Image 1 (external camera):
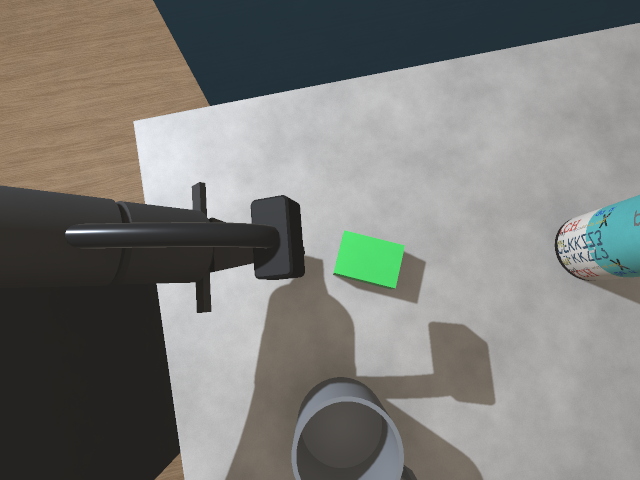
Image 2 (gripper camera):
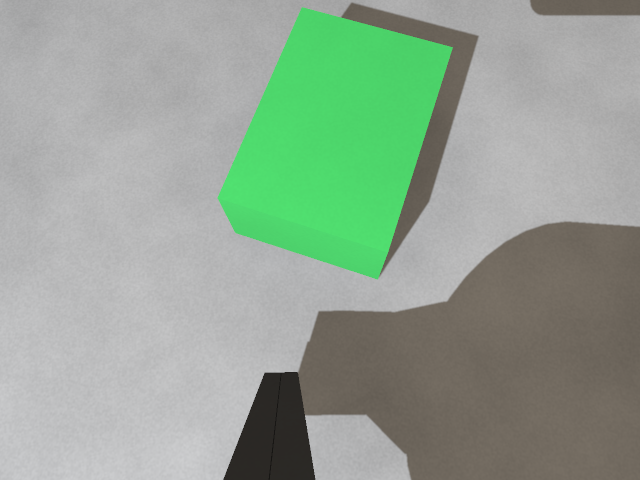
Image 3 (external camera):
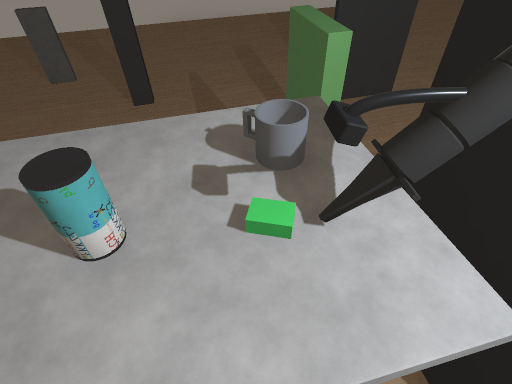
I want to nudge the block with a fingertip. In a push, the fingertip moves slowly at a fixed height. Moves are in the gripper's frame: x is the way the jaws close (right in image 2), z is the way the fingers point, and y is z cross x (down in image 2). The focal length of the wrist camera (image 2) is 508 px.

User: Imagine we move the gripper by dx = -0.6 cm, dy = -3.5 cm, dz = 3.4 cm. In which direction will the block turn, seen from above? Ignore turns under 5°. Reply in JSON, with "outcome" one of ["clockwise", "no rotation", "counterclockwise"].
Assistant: {"outcome": "clockwise"}

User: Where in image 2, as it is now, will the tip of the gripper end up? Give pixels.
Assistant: [262, 191]

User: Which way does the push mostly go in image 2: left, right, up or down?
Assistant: up
